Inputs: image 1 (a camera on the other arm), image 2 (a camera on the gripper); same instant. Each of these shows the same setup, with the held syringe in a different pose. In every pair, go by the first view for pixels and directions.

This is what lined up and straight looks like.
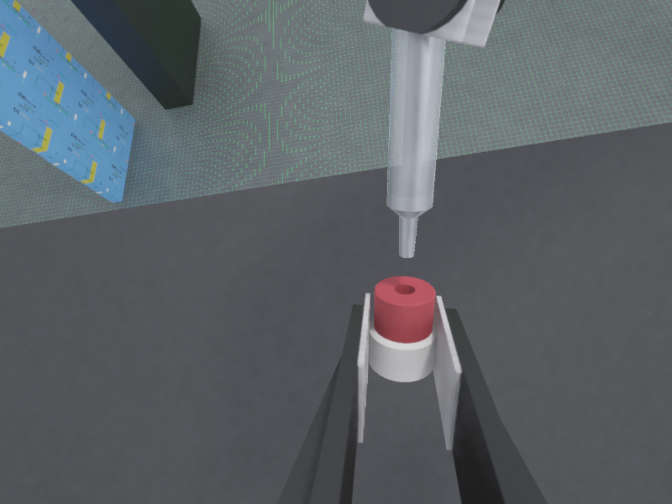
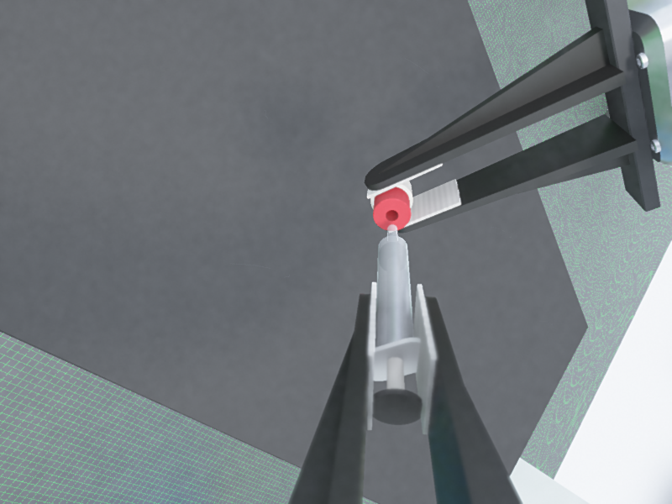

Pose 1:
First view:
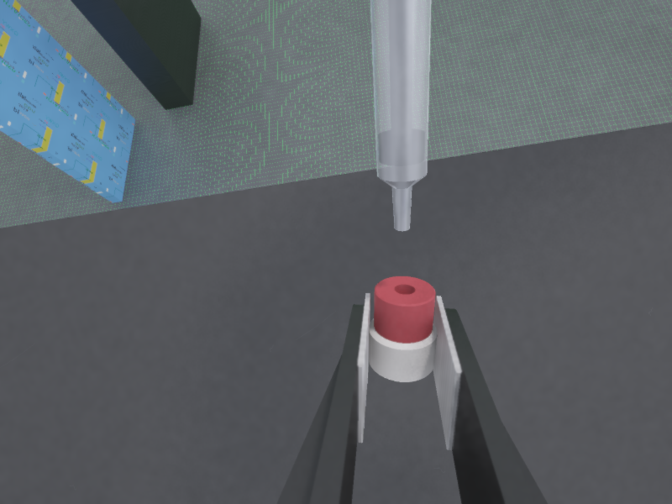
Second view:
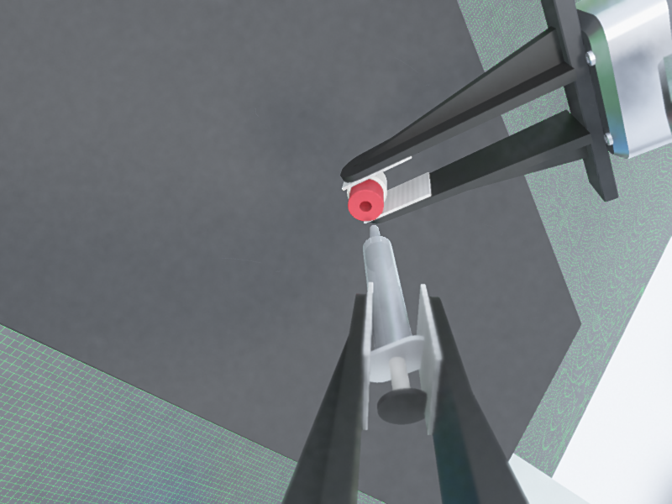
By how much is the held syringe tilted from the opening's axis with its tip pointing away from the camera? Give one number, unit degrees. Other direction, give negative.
6

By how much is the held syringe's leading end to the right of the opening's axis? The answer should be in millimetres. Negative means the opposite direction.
-2

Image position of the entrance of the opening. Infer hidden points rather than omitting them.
(404, 289)

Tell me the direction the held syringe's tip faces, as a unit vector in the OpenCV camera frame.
[0.08, 0.87, 0.48]

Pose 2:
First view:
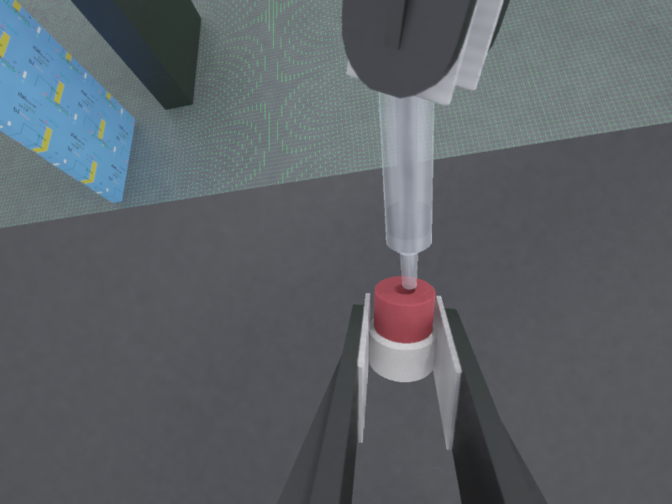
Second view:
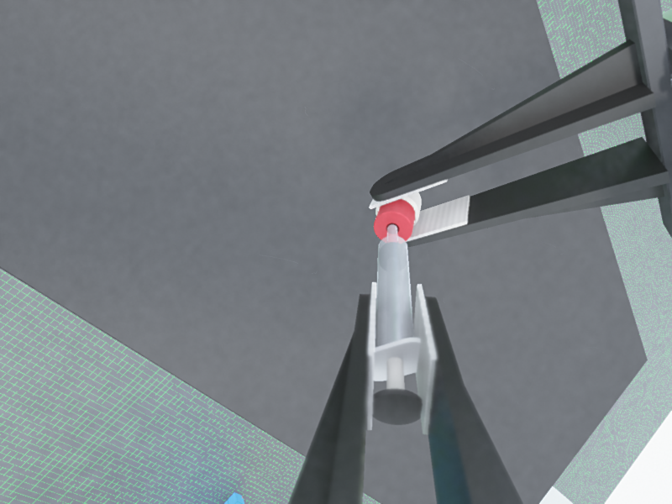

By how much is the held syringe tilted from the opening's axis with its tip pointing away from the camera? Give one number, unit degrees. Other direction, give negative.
9

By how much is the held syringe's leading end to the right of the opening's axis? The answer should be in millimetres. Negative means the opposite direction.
1

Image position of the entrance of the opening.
(404, 289)

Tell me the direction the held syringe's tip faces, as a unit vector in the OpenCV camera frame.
[0.10, 0.85, 0.51]
